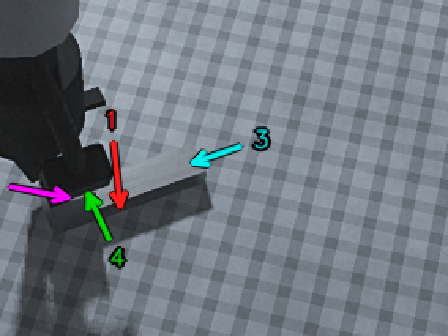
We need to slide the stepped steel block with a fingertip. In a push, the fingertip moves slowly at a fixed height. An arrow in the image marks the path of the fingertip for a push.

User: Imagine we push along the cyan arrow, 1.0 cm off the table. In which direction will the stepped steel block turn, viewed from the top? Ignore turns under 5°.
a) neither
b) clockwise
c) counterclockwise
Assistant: a
